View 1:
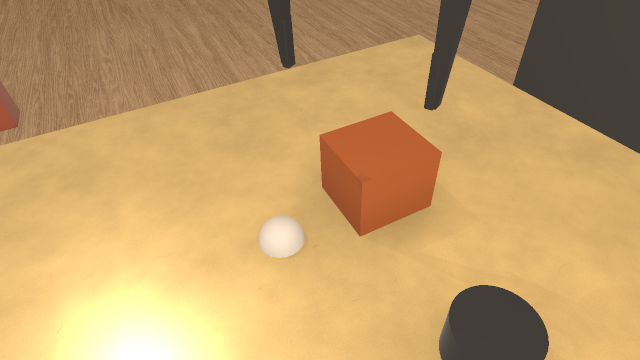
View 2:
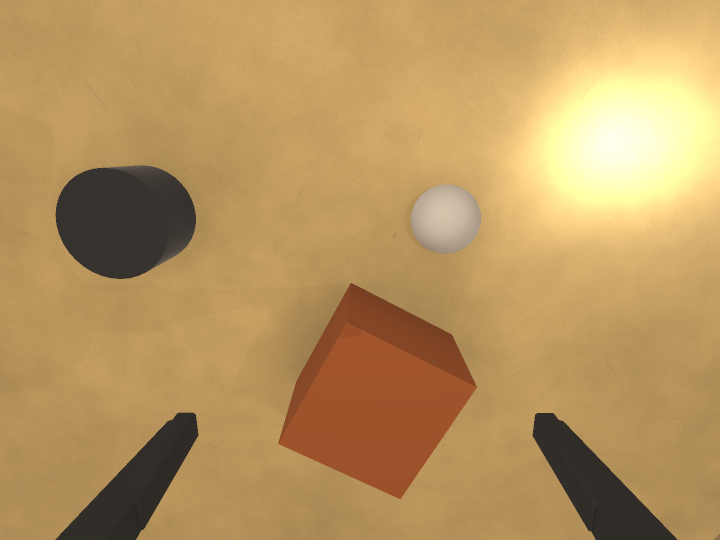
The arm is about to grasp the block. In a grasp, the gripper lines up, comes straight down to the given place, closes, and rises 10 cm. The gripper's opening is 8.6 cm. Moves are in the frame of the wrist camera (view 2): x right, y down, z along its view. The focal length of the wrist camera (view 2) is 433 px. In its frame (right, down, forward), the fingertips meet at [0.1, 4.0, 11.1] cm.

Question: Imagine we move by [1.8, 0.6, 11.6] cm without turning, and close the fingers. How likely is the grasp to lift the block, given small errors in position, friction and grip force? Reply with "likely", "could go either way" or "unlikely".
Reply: could go either way

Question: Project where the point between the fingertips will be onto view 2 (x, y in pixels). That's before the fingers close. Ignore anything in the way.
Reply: [395, 356]

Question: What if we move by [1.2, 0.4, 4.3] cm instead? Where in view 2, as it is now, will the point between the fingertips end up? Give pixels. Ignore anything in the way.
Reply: [398, 391]

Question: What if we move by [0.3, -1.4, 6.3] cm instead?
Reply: [369, 334]

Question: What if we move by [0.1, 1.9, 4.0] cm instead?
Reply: [365, 438]
